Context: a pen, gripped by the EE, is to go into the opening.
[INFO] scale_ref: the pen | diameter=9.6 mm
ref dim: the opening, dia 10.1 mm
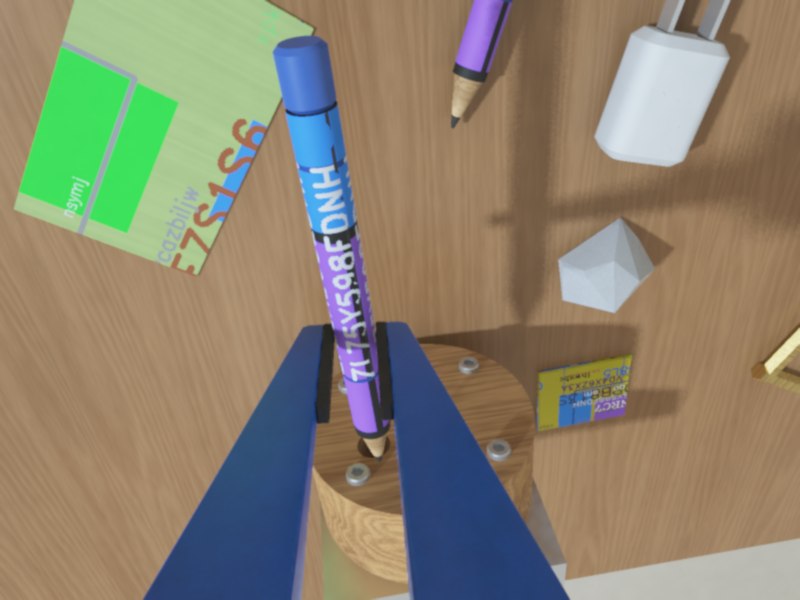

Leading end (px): [379, 460]
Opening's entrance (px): [373, 444]
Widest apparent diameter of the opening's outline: 34 px
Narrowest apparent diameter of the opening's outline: 25 px
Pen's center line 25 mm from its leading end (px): [367, 399]
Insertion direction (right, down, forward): [0.09, 0.81, 0.57]
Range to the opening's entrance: 19.3 cm
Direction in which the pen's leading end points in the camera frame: [0.10, 0.79, 0.60]
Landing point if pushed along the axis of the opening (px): [381, 474]
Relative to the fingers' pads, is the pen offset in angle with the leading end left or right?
Right
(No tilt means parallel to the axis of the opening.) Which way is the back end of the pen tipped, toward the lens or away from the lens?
Toward the lens
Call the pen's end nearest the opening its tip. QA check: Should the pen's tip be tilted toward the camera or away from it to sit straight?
The tip should be tilted 2° toward the camera.
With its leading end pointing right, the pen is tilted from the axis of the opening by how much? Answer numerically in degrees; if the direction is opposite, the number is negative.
1
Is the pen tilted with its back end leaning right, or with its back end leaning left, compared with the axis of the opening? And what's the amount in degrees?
1° left
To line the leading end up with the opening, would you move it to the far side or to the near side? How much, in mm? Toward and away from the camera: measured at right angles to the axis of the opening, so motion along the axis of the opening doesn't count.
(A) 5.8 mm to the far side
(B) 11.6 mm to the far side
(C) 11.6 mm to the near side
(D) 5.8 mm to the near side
B
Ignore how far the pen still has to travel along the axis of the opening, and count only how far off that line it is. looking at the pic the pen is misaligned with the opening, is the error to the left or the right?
to the right
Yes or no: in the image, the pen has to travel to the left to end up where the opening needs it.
Yes
